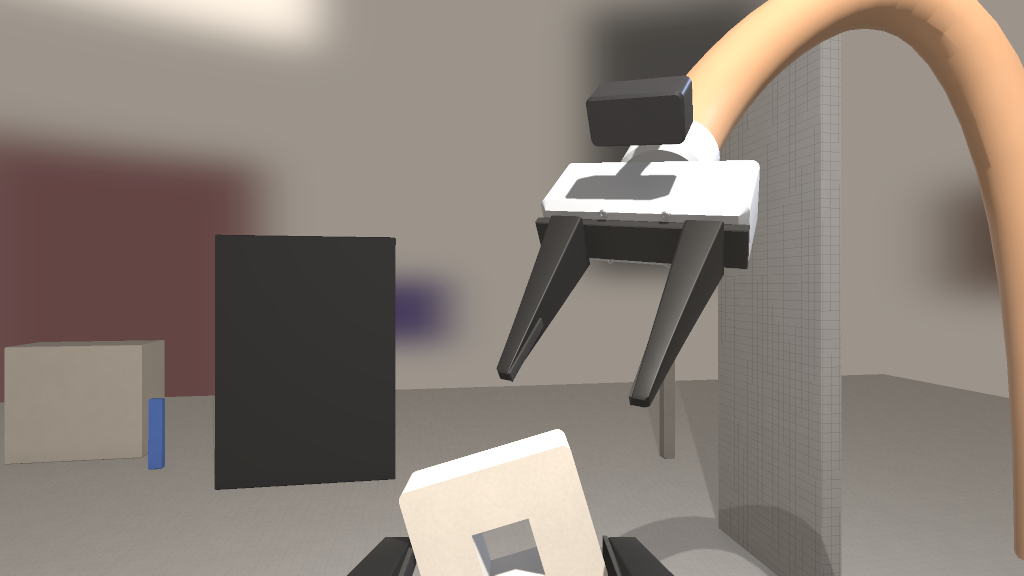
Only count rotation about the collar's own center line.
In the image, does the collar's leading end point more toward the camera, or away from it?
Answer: away
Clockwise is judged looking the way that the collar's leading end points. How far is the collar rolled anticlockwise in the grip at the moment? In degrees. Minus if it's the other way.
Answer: +17
